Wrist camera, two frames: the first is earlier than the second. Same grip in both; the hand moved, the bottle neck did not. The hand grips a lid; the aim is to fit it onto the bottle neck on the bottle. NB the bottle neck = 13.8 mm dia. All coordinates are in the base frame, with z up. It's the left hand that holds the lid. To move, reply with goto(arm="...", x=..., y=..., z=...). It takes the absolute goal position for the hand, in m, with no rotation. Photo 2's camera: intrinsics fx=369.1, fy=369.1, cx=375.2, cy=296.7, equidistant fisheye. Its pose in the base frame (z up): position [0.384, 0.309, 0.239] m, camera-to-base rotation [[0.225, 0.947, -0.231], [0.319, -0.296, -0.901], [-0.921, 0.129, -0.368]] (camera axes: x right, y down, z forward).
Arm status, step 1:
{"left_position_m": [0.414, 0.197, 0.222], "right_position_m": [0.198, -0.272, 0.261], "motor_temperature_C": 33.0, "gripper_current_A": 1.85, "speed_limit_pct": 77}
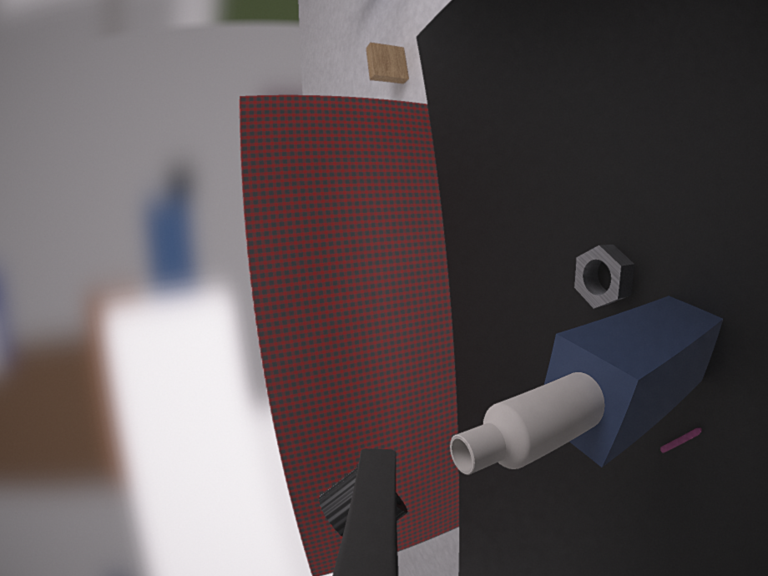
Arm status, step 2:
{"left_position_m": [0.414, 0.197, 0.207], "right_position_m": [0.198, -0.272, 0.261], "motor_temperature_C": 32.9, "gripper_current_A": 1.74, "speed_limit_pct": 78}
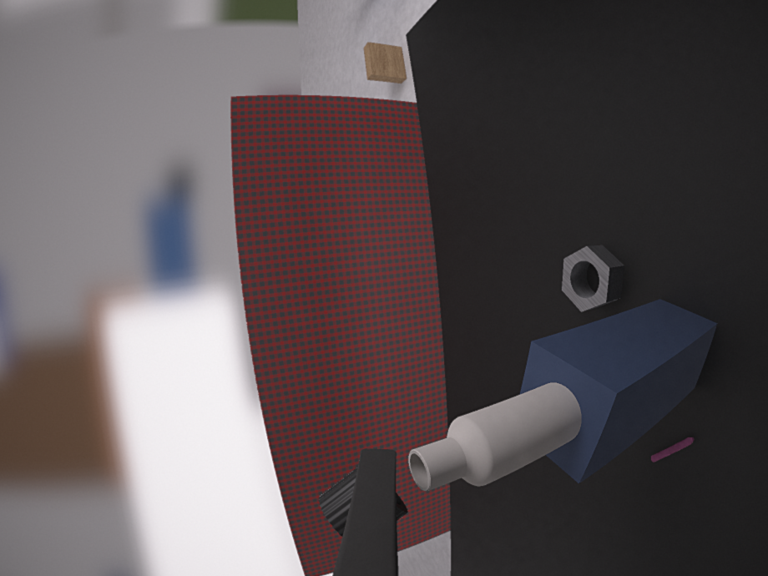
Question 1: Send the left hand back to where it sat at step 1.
goto(arm="left", x=0.414, y=0.197, z=0.222)
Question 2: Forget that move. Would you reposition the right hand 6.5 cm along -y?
goto(arm="right", x=0.198, y=-0.337, z=0.261)
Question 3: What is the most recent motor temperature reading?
32.9 C
